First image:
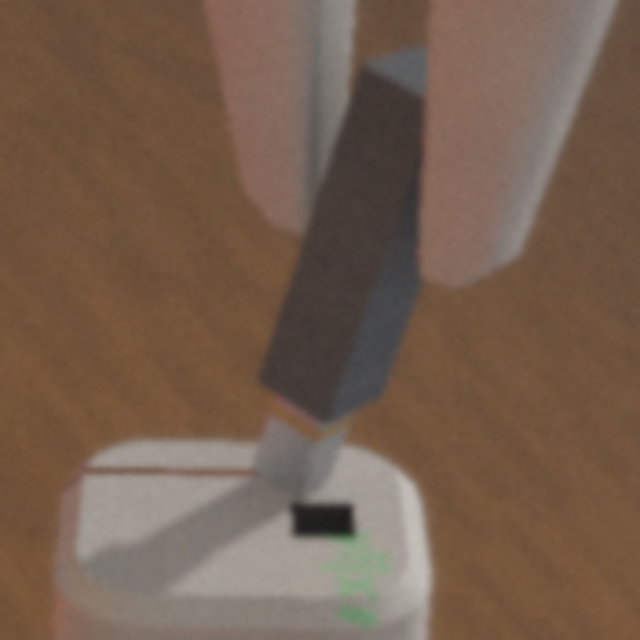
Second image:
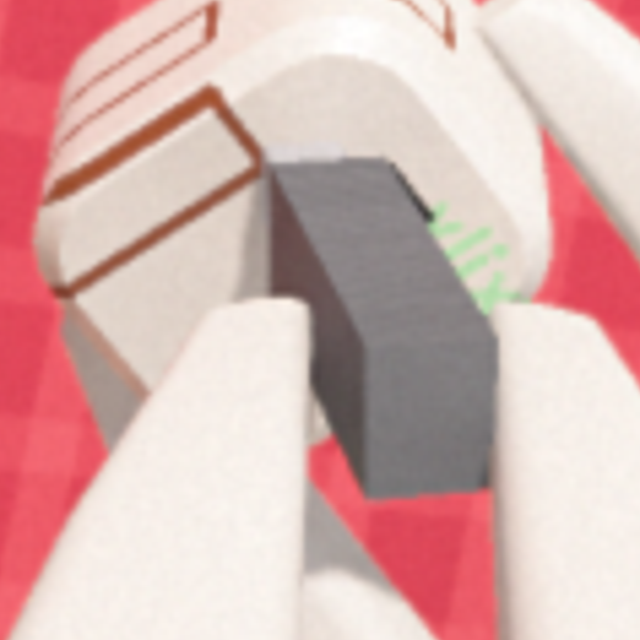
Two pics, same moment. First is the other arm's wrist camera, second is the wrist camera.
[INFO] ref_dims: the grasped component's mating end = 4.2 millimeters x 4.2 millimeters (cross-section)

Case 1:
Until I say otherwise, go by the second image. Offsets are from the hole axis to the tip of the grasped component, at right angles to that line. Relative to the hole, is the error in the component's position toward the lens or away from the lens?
Toward the lens

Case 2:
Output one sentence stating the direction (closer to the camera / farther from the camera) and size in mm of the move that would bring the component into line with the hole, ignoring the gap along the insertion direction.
Move it 2 mm farther from the camera.

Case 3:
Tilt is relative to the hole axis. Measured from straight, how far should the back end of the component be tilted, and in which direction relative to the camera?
8°, away from the camera

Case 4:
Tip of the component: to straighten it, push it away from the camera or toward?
Toward

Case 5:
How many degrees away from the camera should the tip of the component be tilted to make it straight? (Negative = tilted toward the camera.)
-8°

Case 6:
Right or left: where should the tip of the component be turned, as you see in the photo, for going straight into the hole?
right

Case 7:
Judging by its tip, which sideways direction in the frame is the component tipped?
Left

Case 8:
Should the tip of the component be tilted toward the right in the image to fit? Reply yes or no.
yes

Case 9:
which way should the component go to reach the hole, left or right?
right

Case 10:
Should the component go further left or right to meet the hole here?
right
